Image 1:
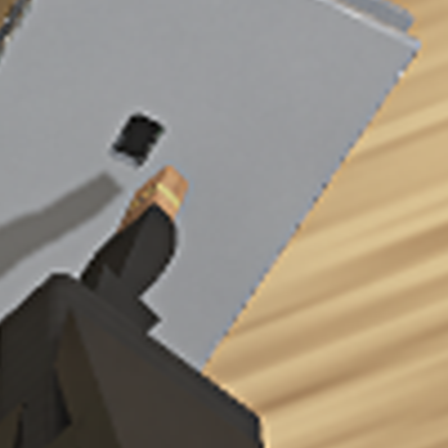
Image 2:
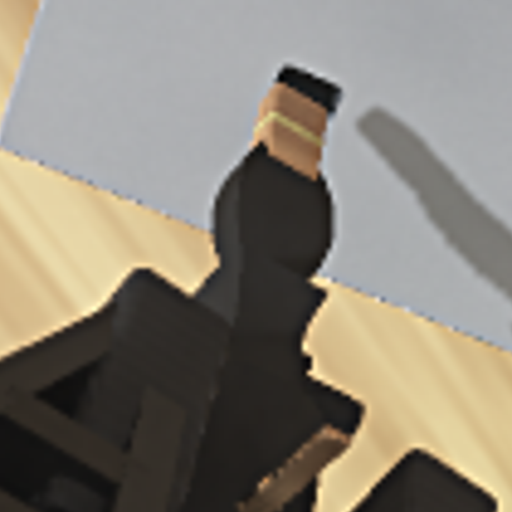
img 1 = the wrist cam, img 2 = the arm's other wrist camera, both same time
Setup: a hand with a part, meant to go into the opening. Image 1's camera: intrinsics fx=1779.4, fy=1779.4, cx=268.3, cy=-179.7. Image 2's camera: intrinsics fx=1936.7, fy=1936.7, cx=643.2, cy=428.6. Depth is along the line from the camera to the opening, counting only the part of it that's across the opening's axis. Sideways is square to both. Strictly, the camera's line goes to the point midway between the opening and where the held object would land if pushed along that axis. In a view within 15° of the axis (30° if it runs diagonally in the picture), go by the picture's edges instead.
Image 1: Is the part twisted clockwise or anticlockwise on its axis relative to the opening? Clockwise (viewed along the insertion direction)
clockwise
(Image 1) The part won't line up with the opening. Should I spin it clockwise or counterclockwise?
Spin it 15° counterclockwise.
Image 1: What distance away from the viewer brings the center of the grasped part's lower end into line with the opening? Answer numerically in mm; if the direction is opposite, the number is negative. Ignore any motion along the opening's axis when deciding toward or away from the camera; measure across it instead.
0
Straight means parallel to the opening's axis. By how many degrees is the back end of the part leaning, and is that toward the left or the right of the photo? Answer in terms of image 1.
14°, toward the left.
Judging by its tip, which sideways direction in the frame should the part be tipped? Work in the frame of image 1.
Left
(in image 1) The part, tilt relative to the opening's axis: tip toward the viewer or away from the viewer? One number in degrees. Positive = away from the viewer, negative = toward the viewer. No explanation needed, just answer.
2
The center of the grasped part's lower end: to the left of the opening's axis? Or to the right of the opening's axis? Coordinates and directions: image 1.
right
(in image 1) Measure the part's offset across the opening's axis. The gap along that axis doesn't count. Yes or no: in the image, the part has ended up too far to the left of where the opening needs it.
No
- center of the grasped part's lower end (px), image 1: (162,187)
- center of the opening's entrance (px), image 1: (136,140)
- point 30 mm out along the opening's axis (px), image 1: (134,341)
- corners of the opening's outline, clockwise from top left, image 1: (133,111), (166,126), (139,170), (106,154)
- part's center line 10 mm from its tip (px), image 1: (134,247)
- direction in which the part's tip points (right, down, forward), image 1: [0.19, -0.32, 0.93]
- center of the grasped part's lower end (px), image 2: (294,106)
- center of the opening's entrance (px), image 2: (307,94)
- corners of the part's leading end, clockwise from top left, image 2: (278,79), (330,111), (309,133), (257,102)
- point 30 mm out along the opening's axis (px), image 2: (251,283)
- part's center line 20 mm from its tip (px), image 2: (260,293)
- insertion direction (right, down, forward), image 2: [-0.02, -0.57, 0.82]
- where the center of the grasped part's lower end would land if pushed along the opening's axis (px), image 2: (306,65)
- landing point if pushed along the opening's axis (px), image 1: (162,143)
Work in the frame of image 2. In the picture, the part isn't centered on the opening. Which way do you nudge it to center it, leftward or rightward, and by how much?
Rightward, 1 mm
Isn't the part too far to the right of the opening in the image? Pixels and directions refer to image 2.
No
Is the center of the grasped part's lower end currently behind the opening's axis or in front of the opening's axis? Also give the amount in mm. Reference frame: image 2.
in front, 2 mm
